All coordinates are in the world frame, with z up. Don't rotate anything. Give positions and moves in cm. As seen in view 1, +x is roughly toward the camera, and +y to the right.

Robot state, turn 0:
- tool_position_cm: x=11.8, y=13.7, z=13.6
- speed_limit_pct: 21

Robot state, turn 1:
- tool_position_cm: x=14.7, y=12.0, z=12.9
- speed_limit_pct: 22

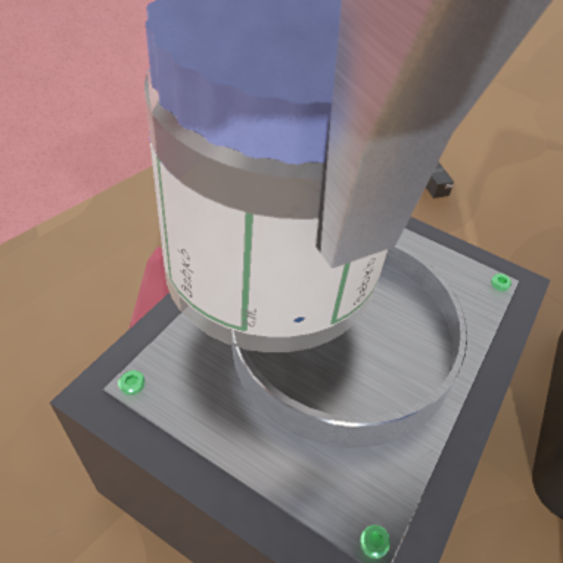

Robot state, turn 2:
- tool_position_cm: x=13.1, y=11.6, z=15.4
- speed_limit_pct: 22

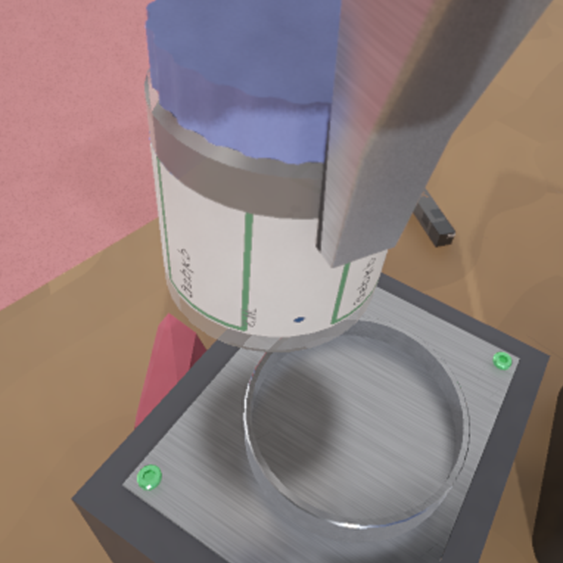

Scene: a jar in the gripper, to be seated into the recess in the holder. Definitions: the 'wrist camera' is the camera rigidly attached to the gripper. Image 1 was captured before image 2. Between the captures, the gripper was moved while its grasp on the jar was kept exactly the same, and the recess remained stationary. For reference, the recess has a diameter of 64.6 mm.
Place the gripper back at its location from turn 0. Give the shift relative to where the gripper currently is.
x=-1.3, y=2.1, z=-1.8
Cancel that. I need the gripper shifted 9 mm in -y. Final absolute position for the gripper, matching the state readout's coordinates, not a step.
x=13.1, y=10.7, z=15.4
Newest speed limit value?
22%
